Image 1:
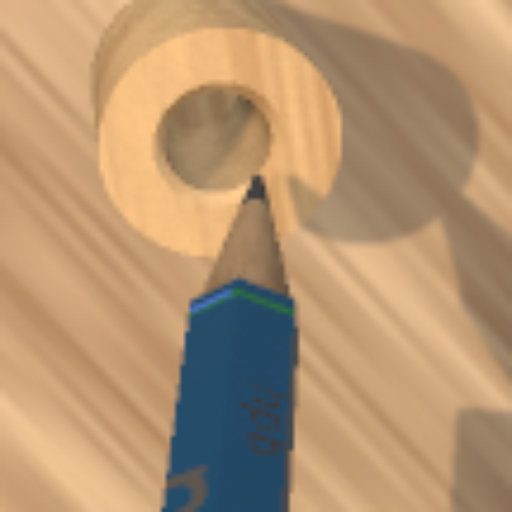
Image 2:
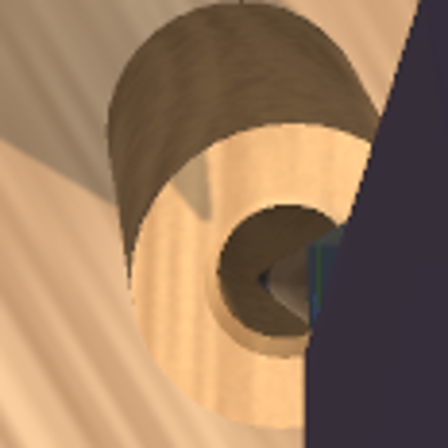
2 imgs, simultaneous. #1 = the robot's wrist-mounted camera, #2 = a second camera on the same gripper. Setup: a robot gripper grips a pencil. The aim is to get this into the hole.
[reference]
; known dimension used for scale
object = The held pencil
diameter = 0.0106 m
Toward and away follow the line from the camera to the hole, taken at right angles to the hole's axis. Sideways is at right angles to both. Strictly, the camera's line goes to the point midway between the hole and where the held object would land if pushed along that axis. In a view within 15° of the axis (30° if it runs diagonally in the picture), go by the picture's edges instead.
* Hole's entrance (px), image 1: (218, 144)
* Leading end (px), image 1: (258, 179)
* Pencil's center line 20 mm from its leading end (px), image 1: (245, 308)
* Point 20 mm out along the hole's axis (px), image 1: (239, 194)
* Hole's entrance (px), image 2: (288, 277)
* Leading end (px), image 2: (263, 279)
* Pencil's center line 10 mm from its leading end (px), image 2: (309, 282)
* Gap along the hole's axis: 6.8 mm
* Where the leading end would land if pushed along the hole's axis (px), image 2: (252, 246)
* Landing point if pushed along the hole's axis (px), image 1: (250, 162)
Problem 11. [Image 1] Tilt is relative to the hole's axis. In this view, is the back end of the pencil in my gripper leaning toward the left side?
Yes
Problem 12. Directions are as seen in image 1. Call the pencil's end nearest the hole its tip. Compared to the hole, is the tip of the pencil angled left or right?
Right.
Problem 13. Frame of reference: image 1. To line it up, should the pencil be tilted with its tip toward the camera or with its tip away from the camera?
Tilt it 17° with its tip away from the camera.
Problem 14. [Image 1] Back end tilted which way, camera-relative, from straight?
Away from the camera.
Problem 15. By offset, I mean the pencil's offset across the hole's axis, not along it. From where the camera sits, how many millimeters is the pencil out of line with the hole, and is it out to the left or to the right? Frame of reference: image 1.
2.2 mm, to the right
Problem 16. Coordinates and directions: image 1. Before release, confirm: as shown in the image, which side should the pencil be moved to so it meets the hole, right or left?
Left
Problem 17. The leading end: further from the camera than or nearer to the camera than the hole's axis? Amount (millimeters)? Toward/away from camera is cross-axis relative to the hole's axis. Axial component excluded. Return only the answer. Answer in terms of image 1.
Further, 3.1 mm
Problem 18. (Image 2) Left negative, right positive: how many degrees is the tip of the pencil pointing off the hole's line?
-18°
